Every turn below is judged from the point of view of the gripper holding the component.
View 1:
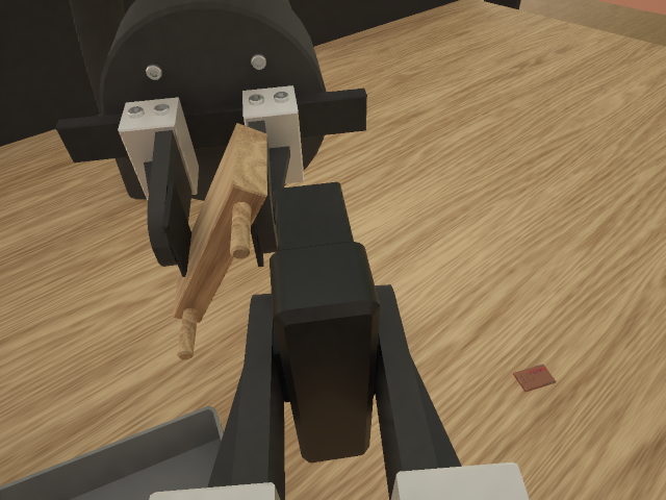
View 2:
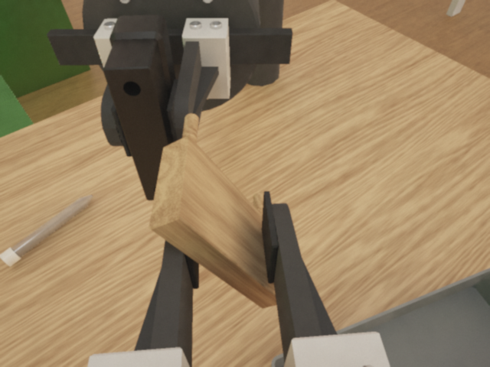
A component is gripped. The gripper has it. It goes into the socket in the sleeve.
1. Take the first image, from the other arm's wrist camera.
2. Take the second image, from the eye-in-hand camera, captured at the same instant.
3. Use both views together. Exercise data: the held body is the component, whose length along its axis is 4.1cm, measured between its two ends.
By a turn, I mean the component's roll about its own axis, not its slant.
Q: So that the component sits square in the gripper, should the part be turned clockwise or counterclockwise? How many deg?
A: clockwise, 29°
